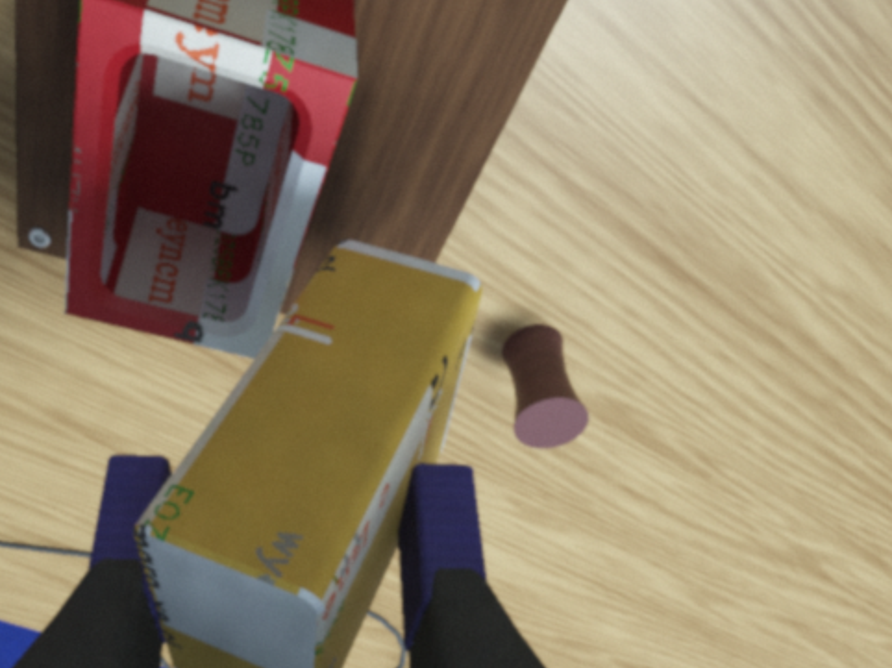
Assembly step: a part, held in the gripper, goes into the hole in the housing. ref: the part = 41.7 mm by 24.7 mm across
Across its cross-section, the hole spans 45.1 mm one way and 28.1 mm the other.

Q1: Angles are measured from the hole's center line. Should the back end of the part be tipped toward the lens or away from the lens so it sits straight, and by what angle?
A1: Toward the lens, 2.4°
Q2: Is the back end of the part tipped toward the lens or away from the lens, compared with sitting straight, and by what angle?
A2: Away from the lens, 2.4°
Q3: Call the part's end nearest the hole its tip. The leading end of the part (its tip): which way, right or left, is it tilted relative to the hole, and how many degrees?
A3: Right, 22.9°
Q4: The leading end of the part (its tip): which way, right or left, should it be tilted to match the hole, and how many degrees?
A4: Left, 22.9°
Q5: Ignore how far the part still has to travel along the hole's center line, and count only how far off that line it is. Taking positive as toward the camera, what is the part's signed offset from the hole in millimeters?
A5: -16 mm
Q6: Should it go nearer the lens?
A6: Yes
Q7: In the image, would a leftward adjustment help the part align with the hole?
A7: Yes
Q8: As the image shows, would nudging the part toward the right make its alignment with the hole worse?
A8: Yes
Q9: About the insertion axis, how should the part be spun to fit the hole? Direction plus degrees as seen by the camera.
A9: CW 15.3°
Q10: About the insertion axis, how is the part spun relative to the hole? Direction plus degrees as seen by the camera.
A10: CCW 15.3°
